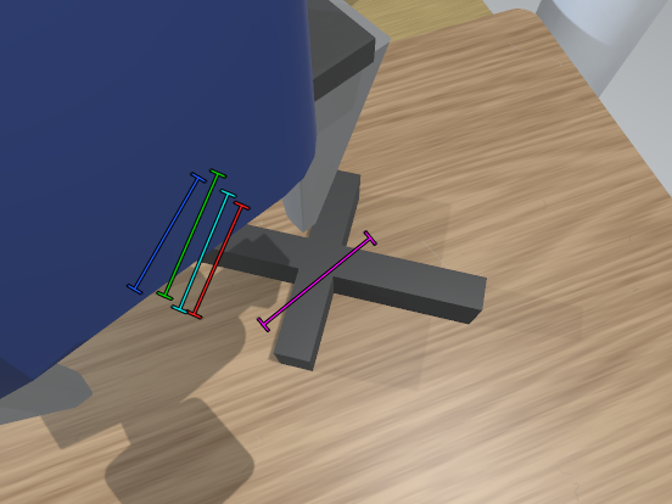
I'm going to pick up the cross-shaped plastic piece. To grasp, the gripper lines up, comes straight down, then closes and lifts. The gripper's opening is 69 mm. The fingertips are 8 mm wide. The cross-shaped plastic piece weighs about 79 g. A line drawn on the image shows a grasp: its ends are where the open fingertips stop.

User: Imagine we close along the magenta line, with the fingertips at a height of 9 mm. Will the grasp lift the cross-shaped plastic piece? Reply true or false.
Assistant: true
